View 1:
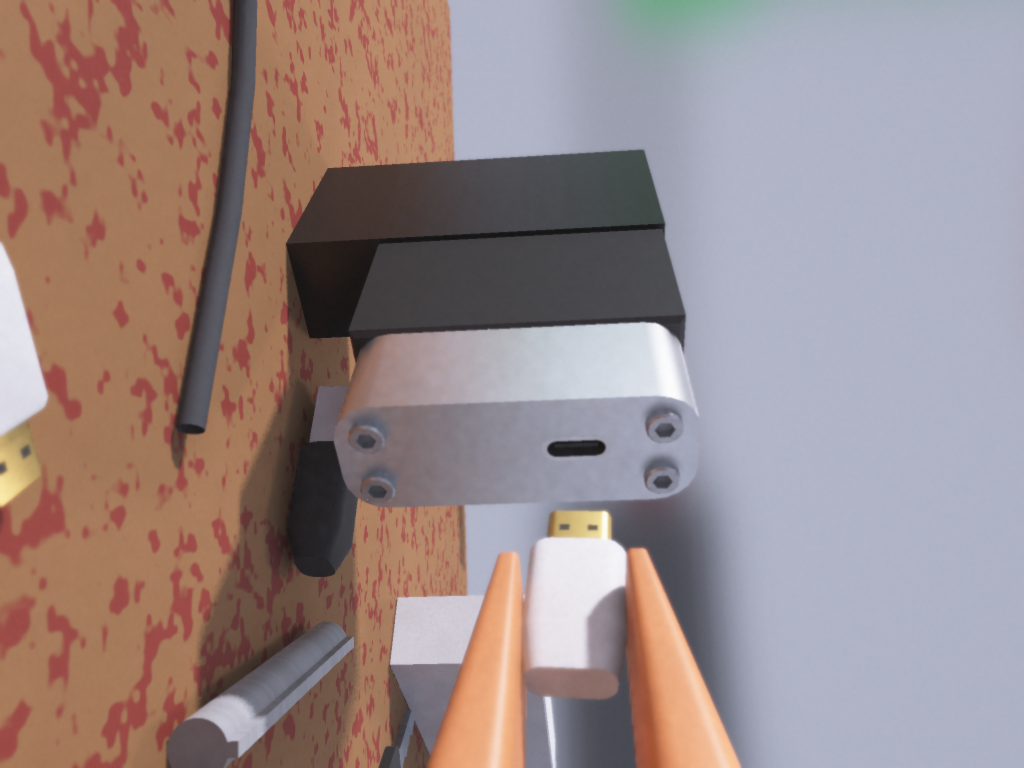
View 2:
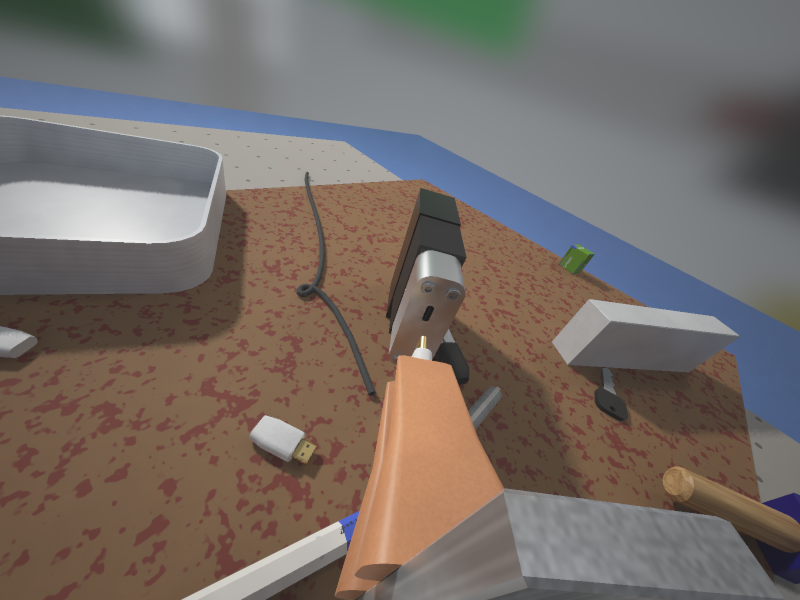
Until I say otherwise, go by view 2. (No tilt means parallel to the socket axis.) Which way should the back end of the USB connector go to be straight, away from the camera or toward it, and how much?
Toward the camera, 4 degrees.
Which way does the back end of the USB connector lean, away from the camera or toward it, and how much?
Away from the camera, 4 degrees.
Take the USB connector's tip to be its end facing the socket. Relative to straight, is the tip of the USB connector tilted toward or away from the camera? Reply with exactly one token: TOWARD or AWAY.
TOWARD
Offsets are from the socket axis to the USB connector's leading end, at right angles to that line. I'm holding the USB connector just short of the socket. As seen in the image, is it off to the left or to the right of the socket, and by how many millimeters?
To the left, 2.6 mm
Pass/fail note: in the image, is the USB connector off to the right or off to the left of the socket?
Off to the left
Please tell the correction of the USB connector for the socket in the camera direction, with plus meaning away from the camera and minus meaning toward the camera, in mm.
+0.8 mm
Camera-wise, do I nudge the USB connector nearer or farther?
farther
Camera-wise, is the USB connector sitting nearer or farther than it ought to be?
nearer
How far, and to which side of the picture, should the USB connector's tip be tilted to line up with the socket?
3° to the left
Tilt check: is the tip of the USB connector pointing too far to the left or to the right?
right
